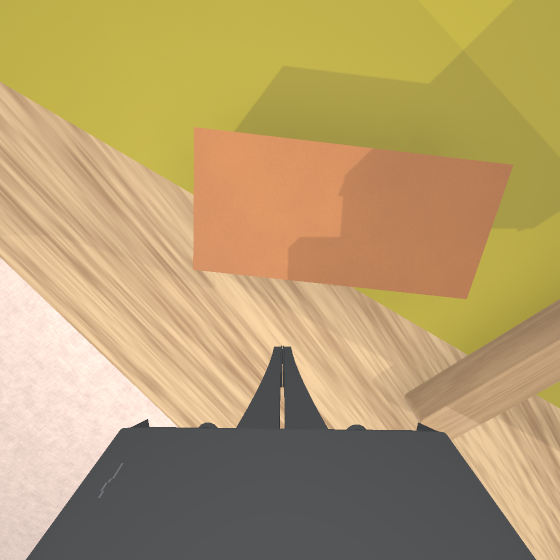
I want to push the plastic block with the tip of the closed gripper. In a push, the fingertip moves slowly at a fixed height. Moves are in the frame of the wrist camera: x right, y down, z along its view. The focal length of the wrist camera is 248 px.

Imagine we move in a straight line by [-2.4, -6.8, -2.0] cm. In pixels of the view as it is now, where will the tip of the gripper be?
[223, 199]

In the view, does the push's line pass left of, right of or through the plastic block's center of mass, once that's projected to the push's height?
Left of it

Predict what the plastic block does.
It slides, and turns clockwise by about 25° (seen from above).

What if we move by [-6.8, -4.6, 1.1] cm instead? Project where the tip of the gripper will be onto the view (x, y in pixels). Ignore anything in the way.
[154, 260]
